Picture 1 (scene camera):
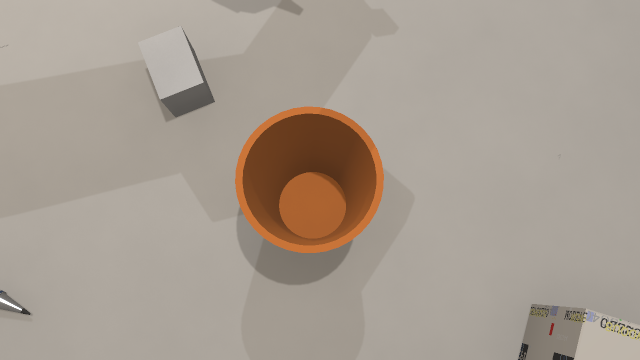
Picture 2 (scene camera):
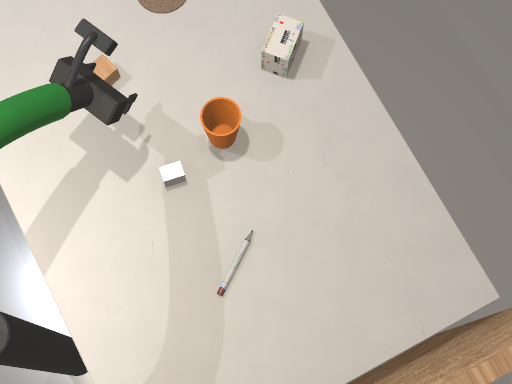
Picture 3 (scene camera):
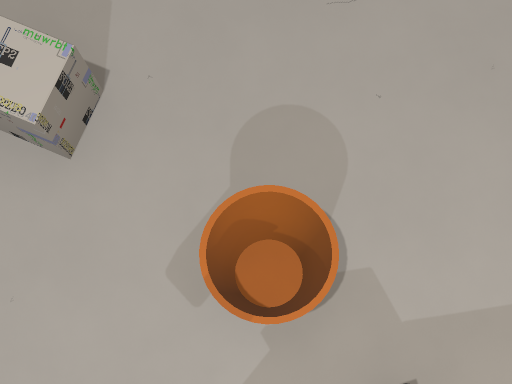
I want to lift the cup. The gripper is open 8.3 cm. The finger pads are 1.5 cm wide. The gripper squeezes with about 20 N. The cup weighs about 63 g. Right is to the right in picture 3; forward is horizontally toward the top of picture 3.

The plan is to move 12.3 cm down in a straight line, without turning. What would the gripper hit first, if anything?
Nothing
